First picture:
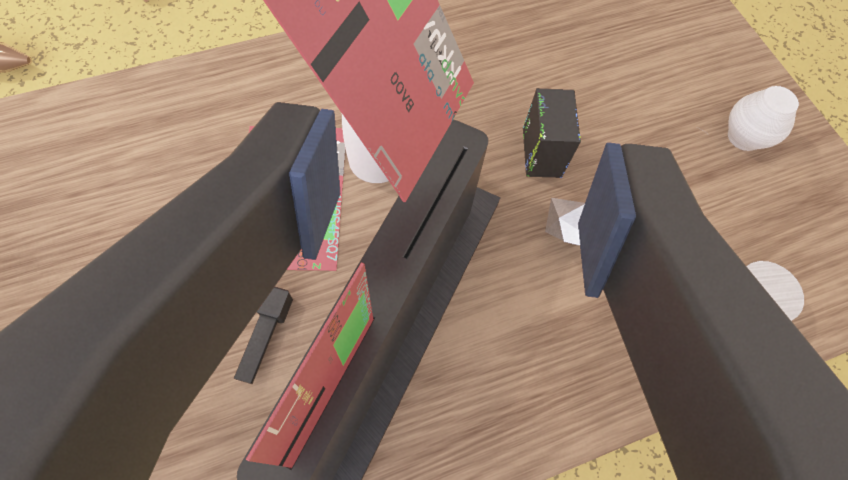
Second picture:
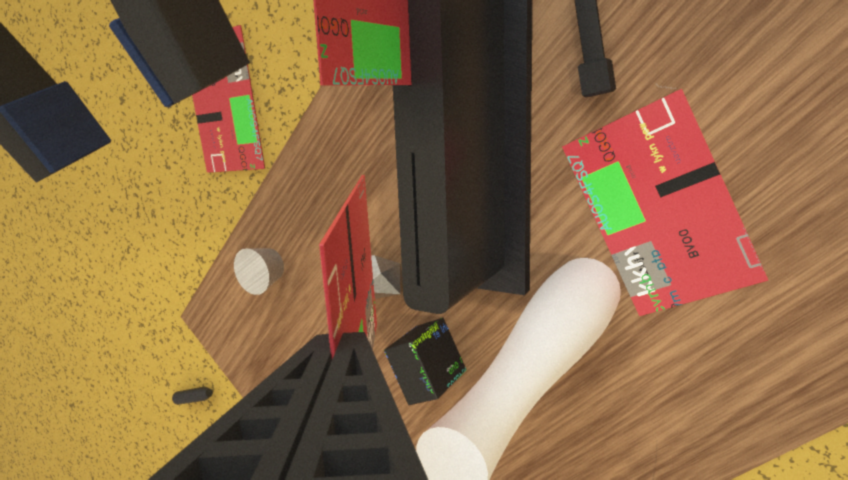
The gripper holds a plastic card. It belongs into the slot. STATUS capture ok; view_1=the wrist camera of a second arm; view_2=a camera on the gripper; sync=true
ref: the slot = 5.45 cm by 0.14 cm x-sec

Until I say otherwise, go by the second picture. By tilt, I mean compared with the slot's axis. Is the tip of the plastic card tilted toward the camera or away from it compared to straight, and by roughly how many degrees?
Away from the camera, 28°

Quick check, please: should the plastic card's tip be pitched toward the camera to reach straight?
Yes

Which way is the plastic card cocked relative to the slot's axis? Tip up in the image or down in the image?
up

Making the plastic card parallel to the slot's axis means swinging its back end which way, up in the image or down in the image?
up

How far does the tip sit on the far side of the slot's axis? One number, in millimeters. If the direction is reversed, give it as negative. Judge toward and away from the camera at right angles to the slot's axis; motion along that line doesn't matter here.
-0.9

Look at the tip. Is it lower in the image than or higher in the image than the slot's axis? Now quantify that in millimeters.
lower, 3.6 mm

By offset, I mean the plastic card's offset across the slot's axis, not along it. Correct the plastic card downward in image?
No
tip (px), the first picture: (441, 139)
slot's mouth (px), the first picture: (436, 200)
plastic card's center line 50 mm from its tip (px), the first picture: (368, 6)
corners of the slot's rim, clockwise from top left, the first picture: (463, 149), (466, 150), (408, 256), (404, 254)
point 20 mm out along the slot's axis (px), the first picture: (440, 173)
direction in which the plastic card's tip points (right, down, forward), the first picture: [0.41, 0.58, 0.71]
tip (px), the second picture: (369, 252)
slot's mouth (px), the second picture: (415, 221)
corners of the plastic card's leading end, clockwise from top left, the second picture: (362, 178), (365, 178), (376, 320), (374, 320)
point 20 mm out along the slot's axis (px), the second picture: (388, 233)
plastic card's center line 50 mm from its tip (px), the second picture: (354, 306)
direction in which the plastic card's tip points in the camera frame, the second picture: [-0.02, -0.26, 0.96]
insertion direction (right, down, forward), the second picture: [0.49, -0.24, 0.84]
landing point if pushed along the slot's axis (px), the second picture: (420, 229)
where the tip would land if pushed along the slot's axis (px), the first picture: (434, 192)
